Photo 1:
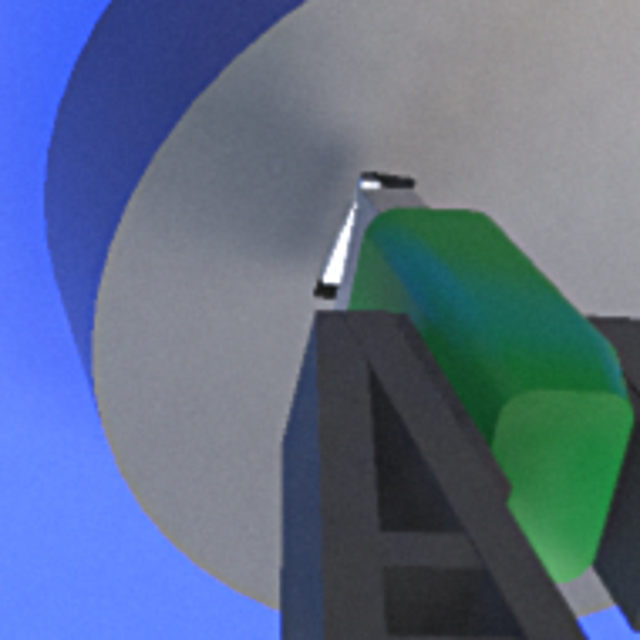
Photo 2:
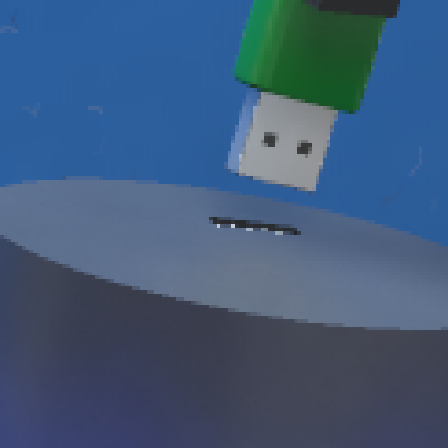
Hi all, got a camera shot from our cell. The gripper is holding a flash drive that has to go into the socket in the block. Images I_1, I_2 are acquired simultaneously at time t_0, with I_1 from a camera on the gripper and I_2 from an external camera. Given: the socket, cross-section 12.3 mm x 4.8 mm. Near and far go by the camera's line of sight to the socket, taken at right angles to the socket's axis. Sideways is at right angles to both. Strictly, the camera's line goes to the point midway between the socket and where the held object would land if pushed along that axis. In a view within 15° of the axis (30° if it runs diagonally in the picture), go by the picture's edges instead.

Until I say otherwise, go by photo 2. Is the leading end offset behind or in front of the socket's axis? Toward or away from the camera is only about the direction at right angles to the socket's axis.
behind
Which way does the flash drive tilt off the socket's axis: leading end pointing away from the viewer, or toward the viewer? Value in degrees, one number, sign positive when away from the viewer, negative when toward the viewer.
-5
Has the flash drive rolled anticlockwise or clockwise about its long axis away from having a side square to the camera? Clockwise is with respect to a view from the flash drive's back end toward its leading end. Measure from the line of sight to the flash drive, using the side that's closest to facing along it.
anticlockwise
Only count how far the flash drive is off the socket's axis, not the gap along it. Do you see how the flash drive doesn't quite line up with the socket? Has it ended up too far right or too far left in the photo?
It's ended up too far right.
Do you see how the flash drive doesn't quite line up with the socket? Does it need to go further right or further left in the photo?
It needs to go further left.
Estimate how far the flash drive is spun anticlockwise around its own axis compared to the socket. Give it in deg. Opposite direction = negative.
8
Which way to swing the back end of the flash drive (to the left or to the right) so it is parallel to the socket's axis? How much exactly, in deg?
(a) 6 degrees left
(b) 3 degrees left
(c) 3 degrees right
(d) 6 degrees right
a
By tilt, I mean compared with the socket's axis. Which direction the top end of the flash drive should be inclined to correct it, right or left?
It should be inclined to the left.
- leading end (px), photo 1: [371, 256]
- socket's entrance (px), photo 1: [363, 239]
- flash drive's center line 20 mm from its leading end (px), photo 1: [441, 348]
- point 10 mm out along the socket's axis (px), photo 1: [396, 295]
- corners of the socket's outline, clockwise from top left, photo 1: [362, 170], [417, 178], [364, 305], [311, 297]
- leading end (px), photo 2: [269, 180]
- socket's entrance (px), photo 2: [254, 225]
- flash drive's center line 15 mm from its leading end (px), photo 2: [300, 75]
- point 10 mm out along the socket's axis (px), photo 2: [267, 154]
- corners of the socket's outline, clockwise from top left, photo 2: [207, 216], [293, 226], [301, 235], [215, 224]
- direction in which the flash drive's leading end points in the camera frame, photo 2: [-0.27, 0.94, 0.19]
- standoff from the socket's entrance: 6 mm
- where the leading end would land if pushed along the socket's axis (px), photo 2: [261, 224]
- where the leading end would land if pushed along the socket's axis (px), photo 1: [351, 222]
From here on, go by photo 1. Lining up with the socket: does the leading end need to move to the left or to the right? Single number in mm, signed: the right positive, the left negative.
0
